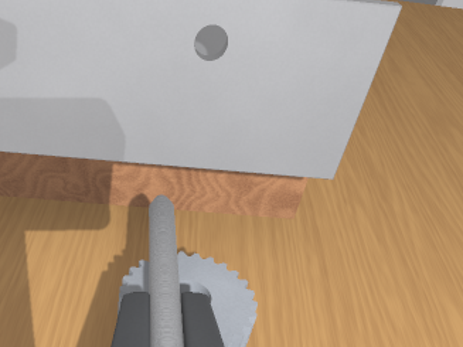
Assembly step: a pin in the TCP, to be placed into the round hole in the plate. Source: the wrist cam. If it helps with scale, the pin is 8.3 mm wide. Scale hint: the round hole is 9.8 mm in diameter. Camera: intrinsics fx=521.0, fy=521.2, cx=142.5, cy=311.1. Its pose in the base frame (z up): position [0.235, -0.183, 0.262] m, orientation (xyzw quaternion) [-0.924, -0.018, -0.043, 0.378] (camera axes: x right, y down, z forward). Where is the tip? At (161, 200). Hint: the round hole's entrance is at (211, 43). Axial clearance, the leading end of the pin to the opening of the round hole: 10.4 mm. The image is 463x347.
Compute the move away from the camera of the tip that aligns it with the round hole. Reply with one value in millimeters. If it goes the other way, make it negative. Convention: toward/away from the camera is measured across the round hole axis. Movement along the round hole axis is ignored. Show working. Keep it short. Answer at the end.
Tip at (161, 200), round hole at (211, 43)
Gap along the axis ≈ 10.4 mm
Pushed straight in, it lands at (160, 184)
Its miss has a component of 129.9 px away from the camera
Scale that way ≈ 2.98 px/mm
Offset = 129.9 / 2.98 = 43.6 mm
So: -43.6
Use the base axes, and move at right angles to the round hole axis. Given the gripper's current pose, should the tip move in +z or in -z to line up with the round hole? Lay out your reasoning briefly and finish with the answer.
Move right ≈ 21.0 mm, along [0.97, 0.00, 0.26]
Move away from the camera ≈ -43.5 mm, along [0.26, 0.00, -0.97]
z: 21.0 × 0.26 + -43.5 × -0.97 = 47.7 mm
So: +z
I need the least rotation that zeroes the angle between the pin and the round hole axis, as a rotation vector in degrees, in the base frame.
[2, 0, 0]
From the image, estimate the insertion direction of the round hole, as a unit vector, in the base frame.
[0.00, 1.00, 0.00]
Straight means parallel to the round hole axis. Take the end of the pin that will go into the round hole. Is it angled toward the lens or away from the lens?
Away from the lens
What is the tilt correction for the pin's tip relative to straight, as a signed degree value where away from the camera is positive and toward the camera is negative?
-2°
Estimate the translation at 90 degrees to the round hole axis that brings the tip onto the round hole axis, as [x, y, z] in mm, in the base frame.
[9.2, 0.0, 47.5]
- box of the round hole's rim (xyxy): [194, 24, 228, 60]
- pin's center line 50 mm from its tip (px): (165, 299)
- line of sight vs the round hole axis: 19°
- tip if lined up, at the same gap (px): (214, 56)
